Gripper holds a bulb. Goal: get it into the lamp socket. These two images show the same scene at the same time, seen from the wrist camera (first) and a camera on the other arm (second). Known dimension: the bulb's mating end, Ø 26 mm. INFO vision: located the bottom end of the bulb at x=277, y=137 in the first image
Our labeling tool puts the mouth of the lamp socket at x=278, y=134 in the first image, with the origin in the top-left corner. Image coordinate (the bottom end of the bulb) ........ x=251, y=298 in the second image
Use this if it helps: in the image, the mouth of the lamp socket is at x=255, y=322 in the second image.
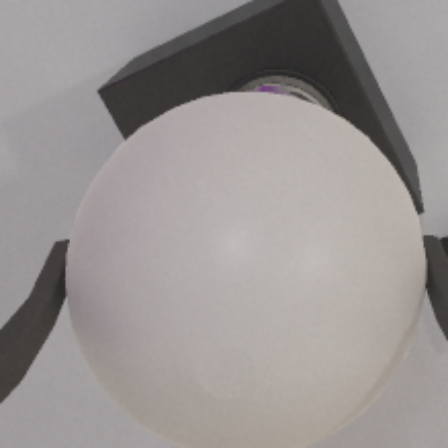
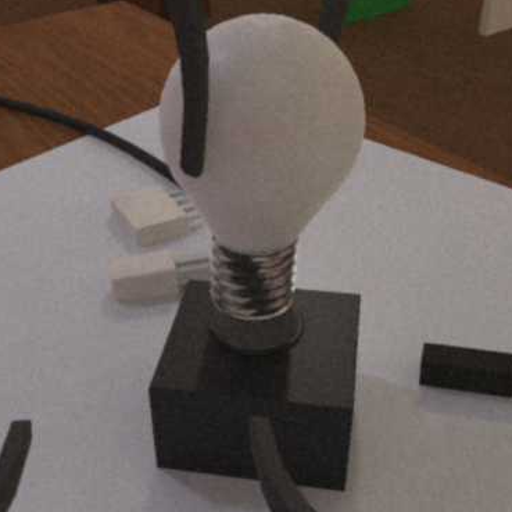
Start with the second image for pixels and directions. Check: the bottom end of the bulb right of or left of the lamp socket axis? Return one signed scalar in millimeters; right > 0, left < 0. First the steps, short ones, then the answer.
Leading end at x=251, y=298, lamp socket at x=255, y=322
Gap along the axis ≈ 8.0 mm
Pushed straight in, it lands at x=251, y=319
Its miss has a component of 4.0 px left
Scale that way ≈ 3.18 px/mm
Offset = 4.0 / 3.18 = 1.3 mm
Final answer: -1.3
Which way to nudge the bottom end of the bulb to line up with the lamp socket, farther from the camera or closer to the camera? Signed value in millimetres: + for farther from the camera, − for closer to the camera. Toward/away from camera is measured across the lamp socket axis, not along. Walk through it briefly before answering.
The second image: leading end at x=251, y=298, lamp socket at x=255, y=322
The first image: leading end at x=277, y=137, lamp socket at x=278, y=134
Let g be the gap along the axis, d the offset away from the second image's camera, and s the offset to the right in the second image
s ≈ -1.3 mm
In the second image it looks 7.2 mm out along the axis: 0.78 g + 0.62 d = 7.2
In the first image it looks 0.7 mm out along the axis: 0.32 g - 0.74 d + 0.59 s = 0.7
Solving: g = 8.0 mm, d = 1.5 mm
Final answer: -1.5
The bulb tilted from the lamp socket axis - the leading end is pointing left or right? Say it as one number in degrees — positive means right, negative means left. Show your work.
Leading end at x=251, y=298
50 mm back along its center line: x=259, y=151
If it were straight, that would be at x=251, y=151
The difference has a component of 7.8 px right
At about 3.68 px/mm, that's 7.8 / 3.68 = 2.1 mm
Its tail end leans asin(2.1 / 50) = 2° that way, so its leading end points left
Final answer: -2
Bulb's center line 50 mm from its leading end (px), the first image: x=254, y=243
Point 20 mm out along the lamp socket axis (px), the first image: x=268, y=164
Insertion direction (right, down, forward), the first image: [0.04, -0.27, 0.96]
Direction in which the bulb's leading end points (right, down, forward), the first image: [0.02, -0.30, 0.95]
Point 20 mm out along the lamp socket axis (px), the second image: x=255, y=269
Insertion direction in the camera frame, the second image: [0.03, 0.80, 0.59]
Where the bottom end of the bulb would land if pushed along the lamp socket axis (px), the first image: x=280, y=126
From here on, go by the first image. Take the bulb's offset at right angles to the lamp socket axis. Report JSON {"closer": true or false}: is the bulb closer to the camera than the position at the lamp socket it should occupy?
{"closer": true}
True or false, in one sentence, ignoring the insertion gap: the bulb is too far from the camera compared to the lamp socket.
False, it is not too far from the camera.
